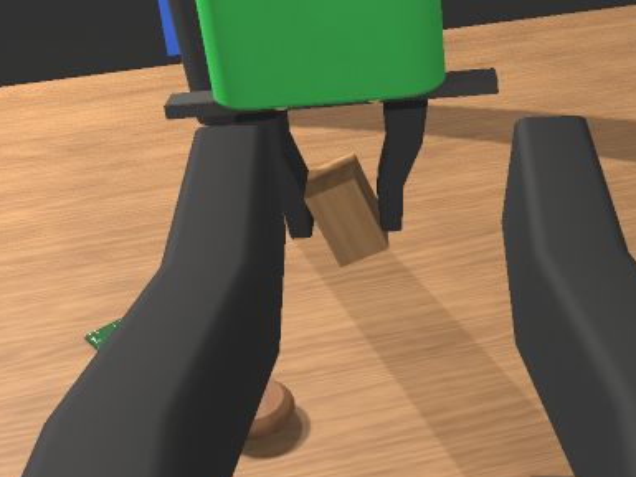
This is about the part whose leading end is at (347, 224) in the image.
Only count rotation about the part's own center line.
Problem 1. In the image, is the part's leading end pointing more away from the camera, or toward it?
Toward

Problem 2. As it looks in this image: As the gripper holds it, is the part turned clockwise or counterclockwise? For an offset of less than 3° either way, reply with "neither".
Counterclockwise

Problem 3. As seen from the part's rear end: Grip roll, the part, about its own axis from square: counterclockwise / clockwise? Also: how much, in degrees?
Clockwise, 18°

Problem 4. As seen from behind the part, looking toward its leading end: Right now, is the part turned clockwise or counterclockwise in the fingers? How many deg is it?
Clockwise, 18°

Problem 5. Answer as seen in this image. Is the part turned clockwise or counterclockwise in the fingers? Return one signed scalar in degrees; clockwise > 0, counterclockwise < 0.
-18
